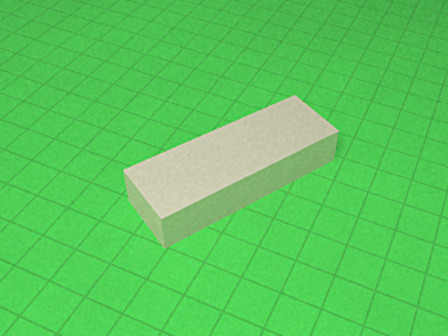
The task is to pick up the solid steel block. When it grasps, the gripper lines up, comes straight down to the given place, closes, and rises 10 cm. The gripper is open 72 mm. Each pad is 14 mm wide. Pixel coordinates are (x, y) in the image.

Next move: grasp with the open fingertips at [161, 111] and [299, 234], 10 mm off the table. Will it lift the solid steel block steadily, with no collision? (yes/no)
yes
